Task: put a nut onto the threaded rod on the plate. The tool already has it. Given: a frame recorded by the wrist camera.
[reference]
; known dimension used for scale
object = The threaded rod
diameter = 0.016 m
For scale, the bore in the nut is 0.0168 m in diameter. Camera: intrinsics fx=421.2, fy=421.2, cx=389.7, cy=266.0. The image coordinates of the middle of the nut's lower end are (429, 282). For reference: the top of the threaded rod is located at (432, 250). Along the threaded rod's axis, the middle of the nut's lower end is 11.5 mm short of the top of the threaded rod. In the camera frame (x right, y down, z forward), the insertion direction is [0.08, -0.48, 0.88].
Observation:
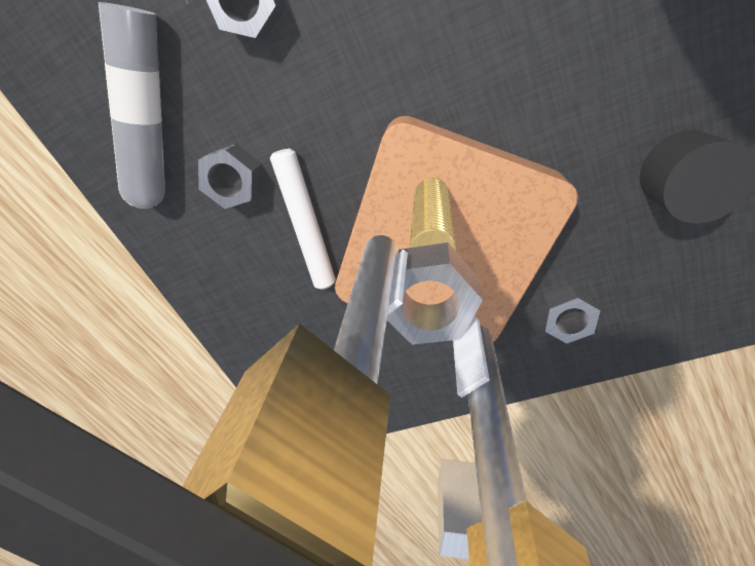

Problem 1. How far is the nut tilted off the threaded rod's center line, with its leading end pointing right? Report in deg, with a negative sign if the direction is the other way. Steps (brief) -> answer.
Leading end at (429, 282)
10 mm back along its center line: (429, 299)
If it were straight, that would be at (429, 299)
The difference has a component of 0.0 px left
At about 3.45 px/mm, that's 0.0 / 3.45 = 0.0 mm
Its rear end leans asin(0.0 / 10) = 0° that way
So: 0
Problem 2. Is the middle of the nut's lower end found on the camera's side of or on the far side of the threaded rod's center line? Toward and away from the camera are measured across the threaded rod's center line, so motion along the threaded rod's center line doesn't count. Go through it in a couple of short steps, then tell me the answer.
Leading end at (429, 282), threaded rod at (432, 250)
Gap along the axis ≈ 11.5 mm
Pushed straight on, it lands at (429, 264)
Its miss has a component of 13.7 px away from the camera
Scale that way ≈ 2.67 px/mm
Offset = 13.7 / 2.67 = 5.1 mm
So: far side
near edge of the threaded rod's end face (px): (432, 230)
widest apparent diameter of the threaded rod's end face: 44 px
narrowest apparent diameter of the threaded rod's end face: 39 px
